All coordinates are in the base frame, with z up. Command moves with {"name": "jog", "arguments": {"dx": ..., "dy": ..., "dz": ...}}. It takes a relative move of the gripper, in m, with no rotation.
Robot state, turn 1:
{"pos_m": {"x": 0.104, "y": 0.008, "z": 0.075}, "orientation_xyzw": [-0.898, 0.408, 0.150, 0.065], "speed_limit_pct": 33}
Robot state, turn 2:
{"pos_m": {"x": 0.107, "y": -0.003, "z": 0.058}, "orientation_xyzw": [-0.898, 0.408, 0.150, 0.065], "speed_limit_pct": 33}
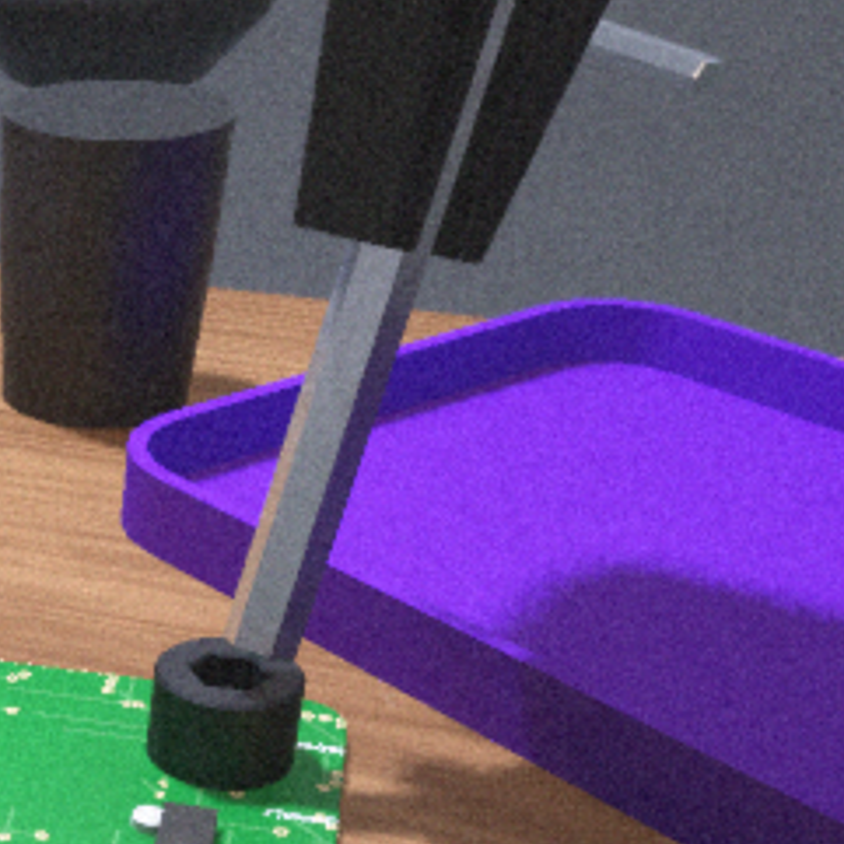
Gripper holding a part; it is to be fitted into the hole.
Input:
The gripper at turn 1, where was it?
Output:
{"x": 0.104, "y": 0.008, "z": 0.075}
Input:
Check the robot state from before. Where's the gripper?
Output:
{"x": 0.107, "y": -0.003, "z": 0.058}
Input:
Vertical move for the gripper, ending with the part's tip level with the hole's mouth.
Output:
{"name": "jog", "arguments": {"dx": 0.000, "dy": 0.000, "dz": -0.004}}
